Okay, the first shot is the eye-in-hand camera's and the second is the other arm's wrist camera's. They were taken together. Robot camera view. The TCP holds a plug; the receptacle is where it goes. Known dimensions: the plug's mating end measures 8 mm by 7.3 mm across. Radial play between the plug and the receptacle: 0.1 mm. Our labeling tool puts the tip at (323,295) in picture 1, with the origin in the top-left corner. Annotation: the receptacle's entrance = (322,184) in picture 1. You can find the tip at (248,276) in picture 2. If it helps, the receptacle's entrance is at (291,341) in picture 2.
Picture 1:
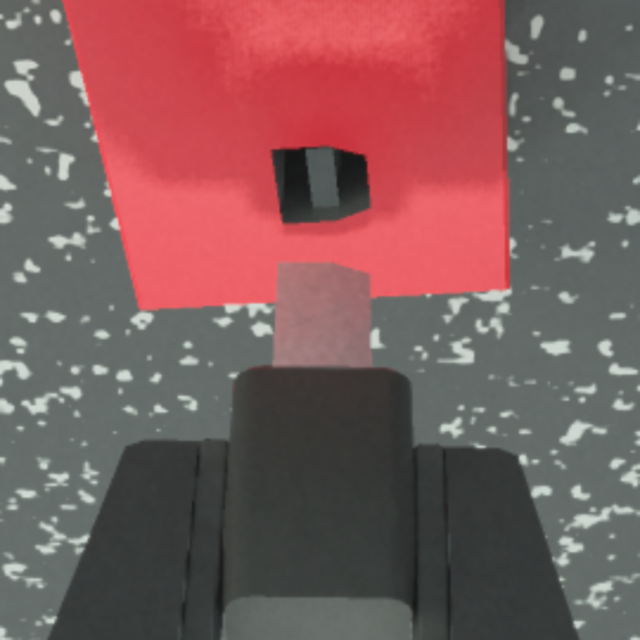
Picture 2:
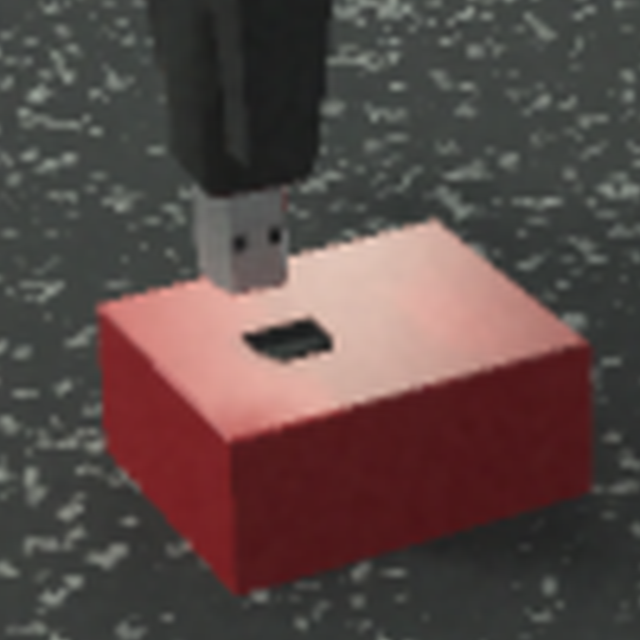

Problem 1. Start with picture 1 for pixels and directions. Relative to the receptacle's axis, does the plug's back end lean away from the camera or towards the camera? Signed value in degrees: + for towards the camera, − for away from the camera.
-1.2
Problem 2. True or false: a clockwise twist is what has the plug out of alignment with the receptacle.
True
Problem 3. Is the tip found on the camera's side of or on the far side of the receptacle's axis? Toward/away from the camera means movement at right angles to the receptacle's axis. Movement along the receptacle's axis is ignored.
Far side
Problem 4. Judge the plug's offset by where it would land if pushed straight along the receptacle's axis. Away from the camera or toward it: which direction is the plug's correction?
Toward the camera.
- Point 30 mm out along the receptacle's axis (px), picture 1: (315,477)
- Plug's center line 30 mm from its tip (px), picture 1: (318,620)
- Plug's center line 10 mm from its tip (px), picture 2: (242,184)
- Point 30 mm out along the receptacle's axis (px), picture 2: (282,65)
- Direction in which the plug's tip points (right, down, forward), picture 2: [0.04, 0.94, 0.33]
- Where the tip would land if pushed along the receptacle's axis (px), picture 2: (251,350)
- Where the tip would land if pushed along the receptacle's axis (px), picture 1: (325,224)
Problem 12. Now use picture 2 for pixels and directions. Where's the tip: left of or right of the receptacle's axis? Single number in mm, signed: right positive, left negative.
-4.1
